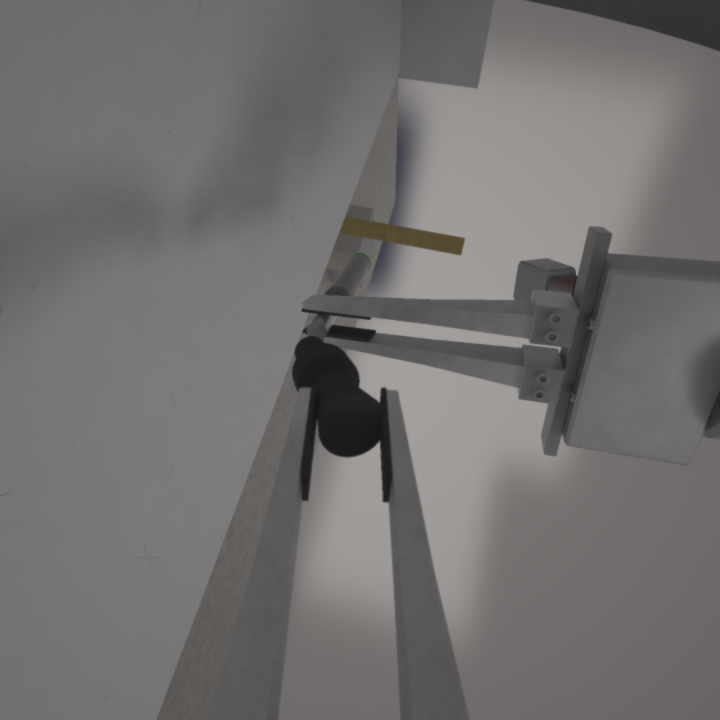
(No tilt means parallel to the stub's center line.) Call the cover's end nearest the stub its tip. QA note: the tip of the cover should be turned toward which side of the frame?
Right

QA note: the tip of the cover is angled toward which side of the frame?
Left

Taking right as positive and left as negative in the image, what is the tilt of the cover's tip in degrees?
-25°

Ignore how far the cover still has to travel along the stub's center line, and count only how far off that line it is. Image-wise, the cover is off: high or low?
Low

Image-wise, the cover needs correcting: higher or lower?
Higher

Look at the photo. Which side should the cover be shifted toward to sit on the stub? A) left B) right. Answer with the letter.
A

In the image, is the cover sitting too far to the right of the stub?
Yes

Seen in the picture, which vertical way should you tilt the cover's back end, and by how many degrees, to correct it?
Down, 3°

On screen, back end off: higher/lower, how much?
Higher, 3°

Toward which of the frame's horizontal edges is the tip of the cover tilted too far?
Toward the bottom edge
